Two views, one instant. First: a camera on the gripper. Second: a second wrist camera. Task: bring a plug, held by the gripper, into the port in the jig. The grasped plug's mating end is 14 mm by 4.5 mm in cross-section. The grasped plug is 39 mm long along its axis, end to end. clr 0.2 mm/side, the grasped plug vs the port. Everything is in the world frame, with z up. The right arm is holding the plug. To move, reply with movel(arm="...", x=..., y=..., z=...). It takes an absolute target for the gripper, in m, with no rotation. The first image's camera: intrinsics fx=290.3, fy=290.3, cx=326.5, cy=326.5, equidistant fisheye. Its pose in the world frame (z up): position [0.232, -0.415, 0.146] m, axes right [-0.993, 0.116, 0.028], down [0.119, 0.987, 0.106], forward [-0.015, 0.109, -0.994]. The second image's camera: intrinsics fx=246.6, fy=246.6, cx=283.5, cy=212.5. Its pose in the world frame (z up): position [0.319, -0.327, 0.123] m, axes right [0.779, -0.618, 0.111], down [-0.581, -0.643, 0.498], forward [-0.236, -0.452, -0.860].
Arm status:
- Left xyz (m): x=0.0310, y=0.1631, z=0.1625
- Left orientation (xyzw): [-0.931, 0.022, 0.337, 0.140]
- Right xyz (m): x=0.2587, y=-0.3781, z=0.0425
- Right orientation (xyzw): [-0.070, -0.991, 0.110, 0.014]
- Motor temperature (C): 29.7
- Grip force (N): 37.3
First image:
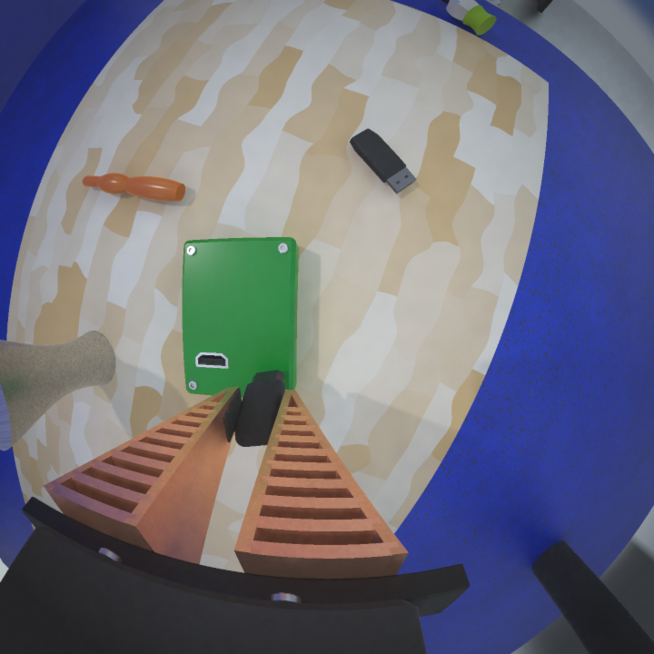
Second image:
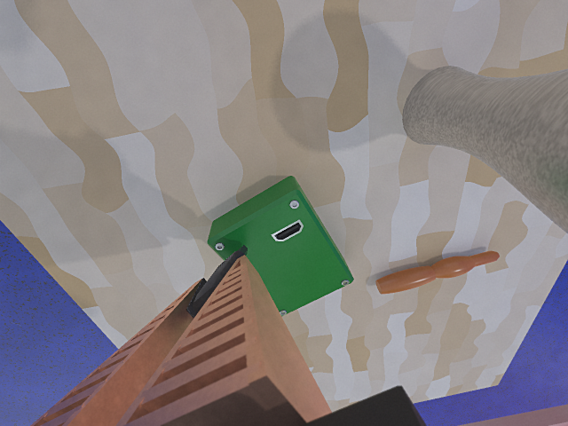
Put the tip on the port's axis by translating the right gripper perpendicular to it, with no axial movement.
movel(arm="right", x=0.2857, y=-0.3867, z=0.0425)
